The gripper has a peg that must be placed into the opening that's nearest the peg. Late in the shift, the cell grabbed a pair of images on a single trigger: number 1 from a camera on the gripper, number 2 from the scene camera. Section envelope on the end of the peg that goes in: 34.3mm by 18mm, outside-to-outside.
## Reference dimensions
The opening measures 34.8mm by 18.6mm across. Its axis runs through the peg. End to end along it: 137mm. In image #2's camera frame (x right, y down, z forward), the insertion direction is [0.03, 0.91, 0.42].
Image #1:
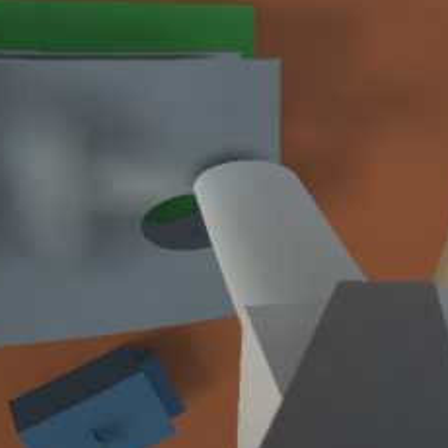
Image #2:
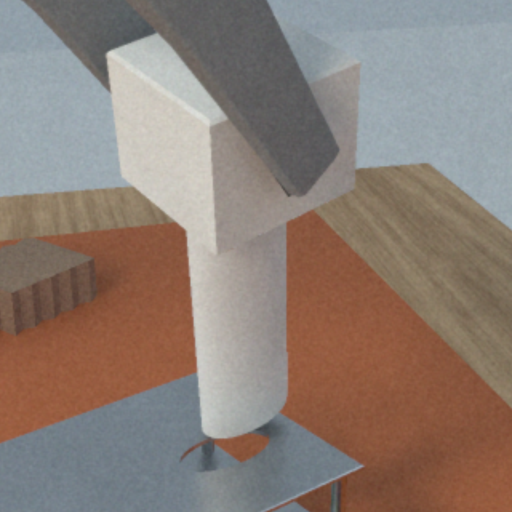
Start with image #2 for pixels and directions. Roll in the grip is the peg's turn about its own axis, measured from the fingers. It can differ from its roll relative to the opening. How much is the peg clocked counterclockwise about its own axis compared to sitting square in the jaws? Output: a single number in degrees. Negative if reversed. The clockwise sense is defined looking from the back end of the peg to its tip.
-4
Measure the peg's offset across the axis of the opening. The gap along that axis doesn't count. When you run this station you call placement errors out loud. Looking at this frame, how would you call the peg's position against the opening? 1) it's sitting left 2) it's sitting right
2
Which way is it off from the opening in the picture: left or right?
Right
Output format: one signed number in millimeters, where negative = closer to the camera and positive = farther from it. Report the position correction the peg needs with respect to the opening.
-18.8
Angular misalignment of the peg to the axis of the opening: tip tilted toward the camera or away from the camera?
Away
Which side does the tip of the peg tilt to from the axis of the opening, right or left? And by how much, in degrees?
Right, 1°
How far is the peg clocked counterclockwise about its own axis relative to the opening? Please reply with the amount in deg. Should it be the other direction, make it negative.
-1
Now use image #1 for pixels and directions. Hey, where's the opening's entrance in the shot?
[194, 222]
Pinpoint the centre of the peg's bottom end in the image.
[247, 186]
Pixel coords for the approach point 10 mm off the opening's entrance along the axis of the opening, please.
[205, 231]
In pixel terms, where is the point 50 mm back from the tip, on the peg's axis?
[291, 272]
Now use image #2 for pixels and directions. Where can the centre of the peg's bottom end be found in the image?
[244, 411]
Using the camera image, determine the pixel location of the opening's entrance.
[225, 450]
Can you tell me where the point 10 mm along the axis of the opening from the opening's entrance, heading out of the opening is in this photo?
[224, 424]
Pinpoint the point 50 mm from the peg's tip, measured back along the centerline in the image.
[240, 302]
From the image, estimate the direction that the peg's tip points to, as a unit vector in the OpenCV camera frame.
[0.06, 0.75, 0.66]
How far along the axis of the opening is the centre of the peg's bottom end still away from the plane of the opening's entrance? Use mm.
3.9 mm
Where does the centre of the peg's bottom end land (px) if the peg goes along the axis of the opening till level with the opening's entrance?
[245, 420]
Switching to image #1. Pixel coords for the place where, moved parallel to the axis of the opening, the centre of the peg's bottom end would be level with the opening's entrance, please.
[242, 183]
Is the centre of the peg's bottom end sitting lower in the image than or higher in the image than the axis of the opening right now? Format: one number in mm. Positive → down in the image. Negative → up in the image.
-10.4
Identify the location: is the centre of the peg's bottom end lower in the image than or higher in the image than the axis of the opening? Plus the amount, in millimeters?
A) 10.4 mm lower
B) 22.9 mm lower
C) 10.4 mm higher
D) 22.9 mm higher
C
